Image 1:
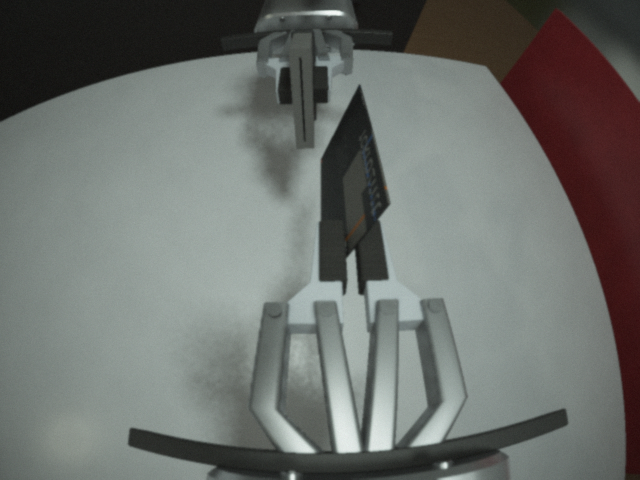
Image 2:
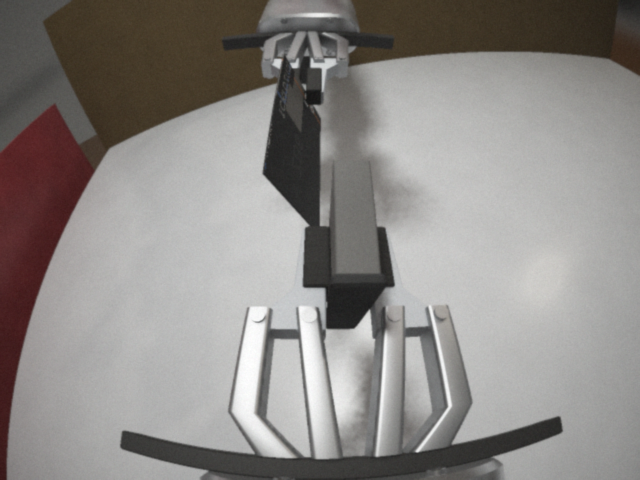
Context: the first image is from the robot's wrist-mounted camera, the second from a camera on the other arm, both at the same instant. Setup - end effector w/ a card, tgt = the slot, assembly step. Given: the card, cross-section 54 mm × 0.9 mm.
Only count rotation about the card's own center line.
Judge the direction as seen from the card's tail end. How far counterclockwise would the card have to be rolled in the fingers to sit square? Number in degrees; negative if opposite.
22
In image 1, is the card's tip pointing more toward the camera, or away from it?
Away
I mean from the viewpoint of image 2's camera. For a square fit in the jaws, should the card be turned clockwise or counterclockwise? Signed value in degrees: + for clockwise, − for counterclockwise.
22
